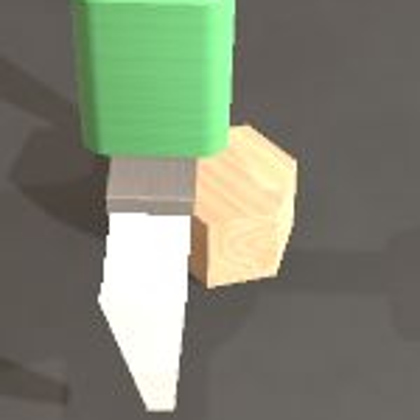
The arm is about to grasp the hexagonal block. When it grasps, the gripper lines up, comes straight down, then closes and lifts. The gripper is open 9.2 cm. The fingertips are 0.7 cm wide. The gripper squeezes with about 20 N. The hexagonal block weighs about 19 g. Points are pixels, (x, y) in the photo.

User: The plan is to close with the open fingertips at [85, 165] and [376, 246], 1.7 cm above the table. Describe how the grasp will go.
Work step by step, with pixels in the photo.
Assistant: Way in: clear.
The fingers overlap it by 1.1 cm from their tips.
Width at the pads: 3.6 cm
Once gripped, the pads press on it head-on.
Weight: about 19 g
Center of mass: [227, 205], 0.2 cm horizontally from the middle of where it's gripped
The pads can hold that.
Answer: It's held firmly, and lifts cleanly.
